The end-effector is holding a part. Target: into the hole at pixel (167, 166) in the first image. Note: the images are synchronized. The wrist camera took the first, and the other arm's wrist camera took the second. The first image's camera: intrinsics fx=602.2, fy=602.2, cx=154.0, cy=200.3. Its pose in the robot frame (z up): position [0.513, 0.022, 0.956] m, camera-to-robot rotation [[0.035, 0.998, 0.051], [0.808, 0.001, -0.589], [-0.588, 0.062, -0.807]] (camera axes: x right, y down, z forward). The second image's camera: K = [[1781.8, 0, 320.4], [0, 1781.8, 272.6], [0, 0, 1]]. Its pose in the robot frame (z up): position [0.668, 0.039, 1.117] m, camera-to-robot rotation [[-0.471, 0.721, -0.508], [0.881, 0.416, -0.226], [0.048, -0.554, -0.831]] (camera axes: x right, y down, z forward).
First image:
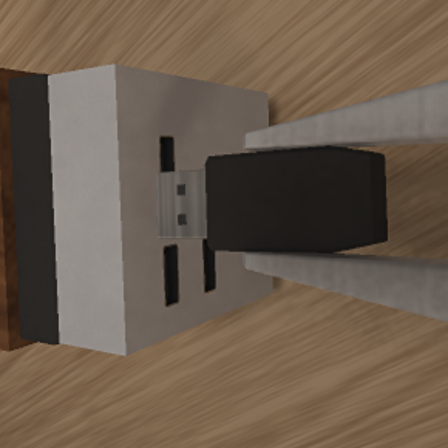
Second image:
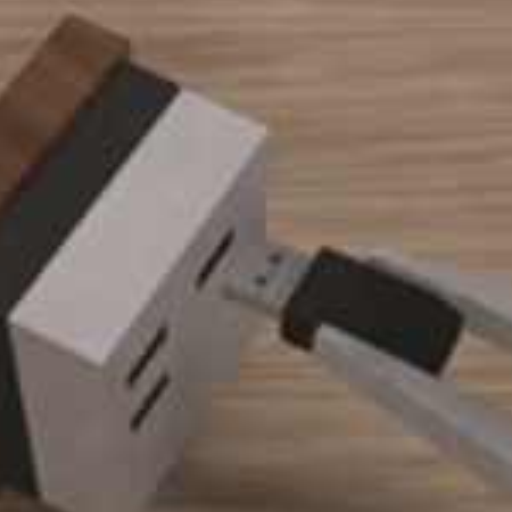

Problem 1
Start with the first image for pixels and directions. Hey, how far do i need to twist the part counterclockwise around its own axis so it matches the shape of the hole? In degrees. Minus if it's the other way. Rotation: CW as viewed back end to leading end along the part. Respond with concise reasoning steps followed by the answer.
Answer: Across its leading end, its midline runs from [162, 173] to [163, 238]
Matched to the hole, that would run from [160, 173] to [165, 237]
So it's rolled about 4° clockwise
Final answer: 4
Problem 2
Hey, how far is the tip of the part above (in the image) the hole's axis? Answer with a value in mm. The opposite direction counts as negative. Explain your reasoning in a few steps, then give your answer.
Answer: Leading end at [162, 205], hole at [167, 166]
Gap along the axis ≈ 8.6 mm
Pushed straight in, it lands at [126, 205]
Its miss has a component of 38.2 px down in the image
Scale that way ≈ 4.93 px/mm
Offset = 38.2 / 4.93 = 7.7 mm
Final answer: -7.7
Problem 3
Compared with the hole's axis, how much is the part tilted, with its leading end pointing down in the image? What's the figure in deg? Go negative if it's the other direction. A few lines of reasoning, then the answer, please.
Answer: Leading end at [162, 205]
30 mm back along its center line: [319, 199]
If it were straight, that would be at [320, 206]
The difference has a component of 6.9 px up in the image
At about 6.42 px/mm, that's 6.9 / 6.42 = 1.1 mm
Its back end leans asin(1.1 / 30) = 2° that way, so its leading end points down in the image
Final answer: 2
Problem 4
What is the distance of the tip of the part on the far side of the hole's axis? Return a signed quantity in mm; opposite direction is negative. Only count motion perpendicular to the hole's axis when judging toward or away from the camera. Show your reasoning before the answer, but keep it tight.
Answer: The first image: leading end at [162, 205], hole at [167, 166]
The second image: leading end at [237, 264], hole at [214, 259]
Let g be the gap along the axis, d the offset away from the first image's camera, and s the offset downward in the first image
s ≈ 7.8 mm
In the first image it looks -1.1 mm out along the axis: 0.82 g + 0.57 d - 0.02 s = -1.1
In the second image it looks -0.9 mm across the axis (down is positive): 0.53 d + 0.85 s = -0.9
Solving: g = 8.7 mm, d = -14.2 mm
Final answer: -14.2
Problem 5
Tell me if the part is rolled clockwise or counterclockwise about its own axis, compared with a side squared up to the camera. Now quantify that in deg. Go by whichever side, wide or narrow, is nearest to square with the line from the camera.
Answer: Clockwise, 1 deg
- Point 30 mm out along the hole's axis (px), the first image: [302, 160]
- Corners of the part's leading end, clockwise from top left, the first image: [154, 172], [169, 173], [170, 237], [156, 238]
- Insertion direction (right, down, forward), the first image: [-0.81, 0.00, 0.59]
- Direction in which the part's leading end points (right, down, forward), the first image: [-0.80, 0.03, 0.59]
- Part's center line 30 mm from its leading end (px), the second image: [397, 334]
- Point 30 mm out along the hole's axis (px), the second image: [362, 330]
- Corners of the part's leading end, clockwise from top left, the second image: [253, 231], [252, 247], [220, 297], [220, 281]
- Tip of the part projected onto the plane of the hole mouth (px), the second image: [193, 243]
